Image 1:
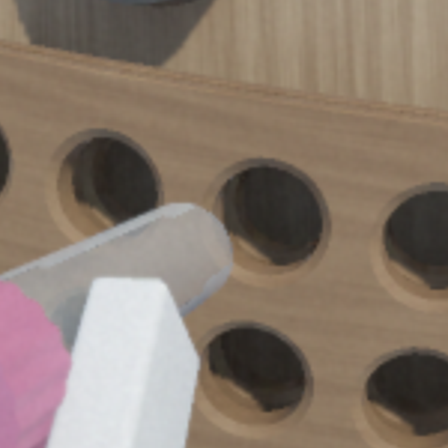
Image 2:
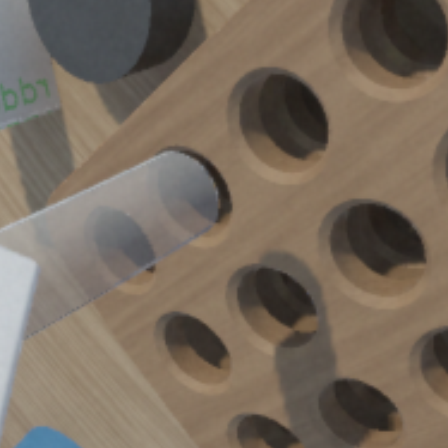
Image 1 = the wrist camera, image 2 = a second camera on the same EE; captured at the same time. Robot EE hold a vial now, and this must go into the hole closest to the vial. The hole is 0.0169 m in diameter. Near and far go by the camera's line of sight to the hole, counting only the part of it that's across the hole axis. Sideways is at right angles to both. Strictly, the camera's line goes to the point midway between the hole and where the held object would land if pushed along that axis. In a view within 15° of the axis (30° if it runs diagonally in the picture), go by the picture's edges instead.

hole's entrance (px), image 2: (277, 126)
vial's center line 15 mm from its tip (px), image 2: (113, 231)
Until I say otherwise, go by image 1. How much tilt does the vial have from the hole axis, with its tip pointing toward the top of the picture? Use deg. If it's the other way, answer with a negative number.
-1
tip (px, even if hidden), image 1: (187, 250)
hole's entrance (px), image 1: (264, 223)
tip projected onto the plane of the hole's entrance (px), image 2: (256, 151)
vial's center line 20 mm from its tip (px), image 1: (128, 285)
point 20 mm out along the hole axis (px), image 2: (201, 169)
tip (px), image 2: (187, 191)
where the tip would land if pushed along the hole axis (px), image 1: (222, 222)
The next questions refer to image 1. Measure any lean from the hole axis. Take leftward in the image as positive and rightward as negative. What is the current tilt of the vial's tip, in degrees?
-3°
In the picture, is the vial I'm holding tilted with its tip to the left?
No
